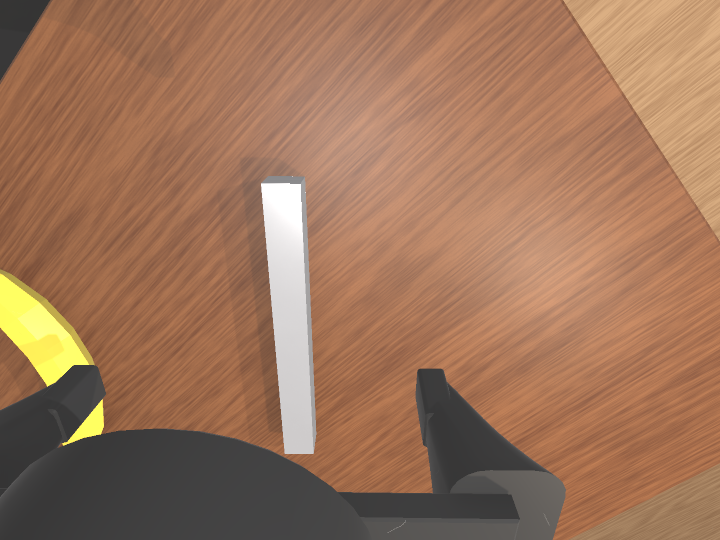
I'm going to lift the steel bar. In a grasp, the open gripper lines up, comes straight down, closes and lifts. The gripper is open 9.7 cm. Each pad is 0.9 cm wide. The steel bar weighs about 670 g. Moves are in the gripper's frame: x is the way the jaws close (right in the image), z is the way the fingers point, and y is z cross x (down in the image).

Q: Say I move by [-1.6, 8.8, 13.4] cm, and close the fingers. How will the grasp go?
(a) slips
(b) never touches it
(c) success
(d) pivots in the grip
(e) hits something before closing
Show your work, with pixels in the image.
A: Open fingertips: [223, 355] and [364, 356]
Their height above the table: 1.0 cm
Way in: clear.
The fingers overlap it by 0.9 cm from their tips.
Width at the pads: 2.1 cm
Once gripped, the pads press on it head-on.
Weight: about 670 g
Center of mass: [293, 331], 2.0 cm horizontally from the middle of where it's gripped
The pads can hold that.
Answer: c

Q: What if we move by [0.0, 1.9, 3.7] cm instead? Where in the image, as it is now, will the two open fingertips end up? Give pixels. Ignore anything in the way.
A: [165, 358] and [403, 360]
